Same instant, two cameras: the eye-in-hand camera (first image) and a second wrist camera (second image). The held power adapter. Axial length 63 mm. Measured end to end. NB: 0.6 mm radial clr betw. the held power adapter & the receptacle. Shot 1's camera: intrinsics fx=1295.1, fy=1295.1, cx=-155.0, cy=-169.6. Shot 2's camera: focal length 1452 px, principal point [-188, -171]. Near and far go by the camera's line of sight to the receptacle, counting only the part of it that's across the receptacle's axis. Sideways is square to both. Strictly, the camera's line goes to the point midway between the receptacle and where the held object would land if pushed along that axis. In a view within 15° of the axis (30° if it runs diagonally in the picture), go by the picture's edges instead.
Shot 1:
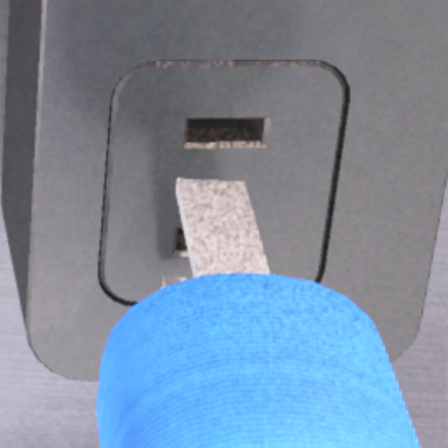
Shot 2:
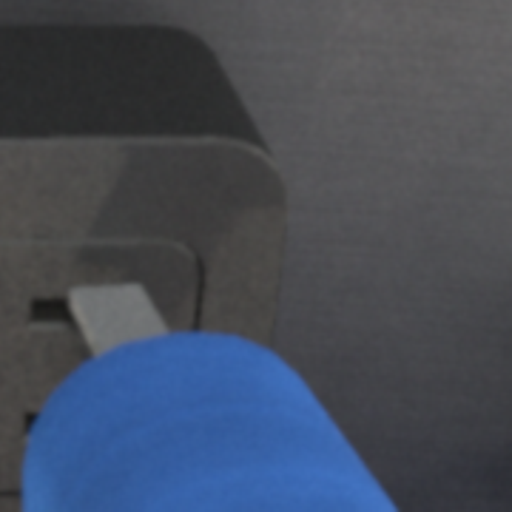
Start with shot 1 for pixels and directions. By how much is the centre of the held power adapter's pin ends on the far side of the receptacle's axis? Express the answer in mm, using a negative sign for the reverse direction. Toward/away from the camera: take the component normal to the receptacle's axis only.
2.3
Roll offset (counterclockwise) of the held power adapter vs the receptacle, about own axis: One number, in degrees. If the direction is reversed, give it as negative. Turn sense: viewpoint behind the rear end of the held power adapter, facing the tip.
0
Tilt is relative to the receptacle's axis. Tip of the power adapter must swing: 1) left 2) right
1
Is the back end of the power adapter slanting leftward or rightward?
It slants leftward.
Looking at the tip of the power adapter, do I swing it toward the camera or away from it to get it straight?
Away
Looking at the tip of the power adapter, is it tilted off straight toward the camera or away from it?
Toward
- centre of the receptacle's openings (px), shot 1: [220, 188]
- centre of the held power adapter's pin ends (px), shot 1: [201, 233]
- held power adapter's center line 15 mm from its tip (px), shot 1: [229, 357]
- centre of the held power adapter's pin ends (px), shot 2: [101, 356]
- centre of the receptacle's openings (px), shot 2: [69, 371]
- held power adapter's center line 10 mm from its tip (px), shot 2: [136, 424]
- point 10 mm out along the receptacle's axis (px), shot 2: [90, 451]
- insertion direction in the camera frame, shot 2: [-0.01, -0.33, 0.94]
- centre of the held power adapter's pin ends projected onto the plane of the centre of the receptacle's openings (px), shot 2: [96, 339]
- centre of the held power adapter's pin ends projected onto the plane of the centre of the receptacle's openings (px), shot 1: [195, 218]
